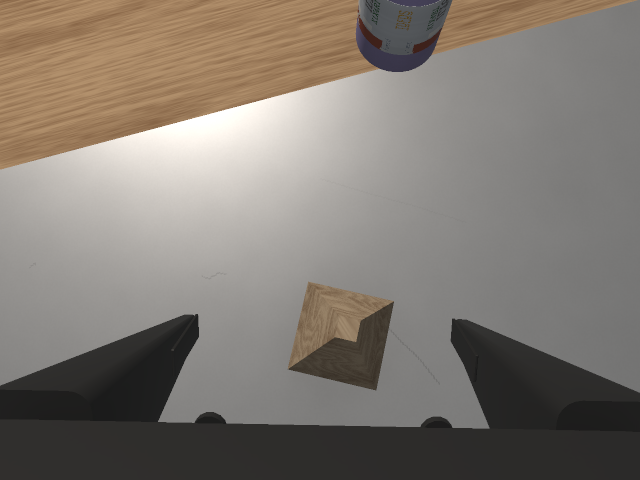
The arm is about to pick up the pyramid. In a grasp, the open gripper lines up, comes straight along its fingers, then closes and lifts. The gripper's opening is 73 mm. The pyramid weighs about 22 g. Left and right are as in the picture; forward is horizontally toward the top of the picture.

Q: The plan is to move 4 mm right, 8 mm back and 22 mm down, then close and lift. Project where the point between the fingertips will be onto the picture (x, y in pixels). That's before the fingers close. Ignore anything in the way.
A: (336, 355)

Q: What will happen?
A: It slips out as the fingers close.
